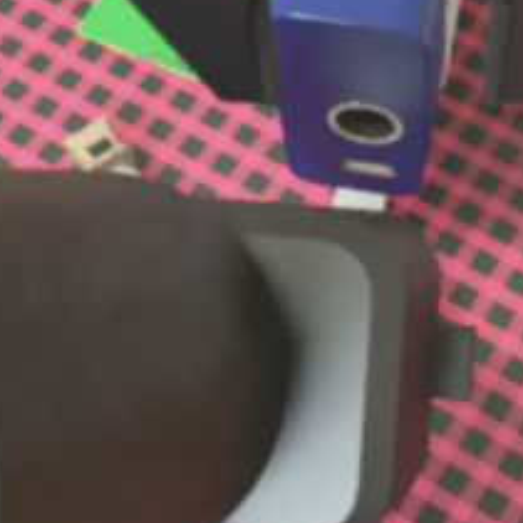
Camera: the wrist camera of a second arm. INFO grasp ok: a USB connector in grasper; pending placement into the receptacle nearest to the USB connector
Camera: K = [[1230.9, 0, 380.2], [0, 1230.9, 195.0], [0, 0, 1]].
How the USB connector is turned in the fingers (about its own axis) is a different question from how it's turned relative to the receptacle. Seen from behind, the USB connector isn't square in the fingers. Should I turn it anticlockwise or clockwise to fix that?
anticlockwise

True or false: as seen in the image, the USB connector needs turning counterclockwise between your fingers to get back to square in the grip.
True

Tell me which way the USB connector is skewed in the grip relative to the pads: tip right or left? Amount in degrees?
Can't tell exactly from this view: somewhere between 8 deg left and 44 deg right. A closer look or another angle would help.

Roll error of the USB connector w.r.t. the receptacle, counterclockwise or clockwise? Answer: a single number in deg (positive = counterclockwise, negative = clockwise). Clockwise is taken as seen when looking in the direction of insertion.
0

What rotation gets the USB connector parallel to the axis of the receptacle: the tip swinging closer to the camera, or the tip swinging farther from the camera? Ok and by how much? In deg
0 deg

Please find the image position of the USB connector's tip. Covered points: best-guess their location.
(361, 195)

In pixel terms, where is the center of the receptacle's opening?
(367, 167)

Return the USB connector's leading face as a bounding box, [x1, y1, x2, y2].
[336, 187, 386, 203]

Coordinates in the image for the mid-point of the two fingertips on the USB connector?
(346, 292)

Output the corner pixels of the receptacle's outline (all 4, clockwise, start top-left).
(341, 159), (392, 166), (392, 176), (342, 168)

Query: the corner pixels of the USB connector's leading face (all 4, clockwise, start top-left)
(336, 187), (386, 194), (386, 203), (337, 195)

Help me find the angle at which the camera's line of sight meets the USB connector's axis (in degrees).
64

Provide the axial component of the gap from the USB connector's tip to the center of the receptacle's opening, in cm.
0.8

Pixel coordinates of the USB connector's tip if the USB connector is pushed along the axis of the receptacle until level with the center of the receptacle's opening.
(367, 167)
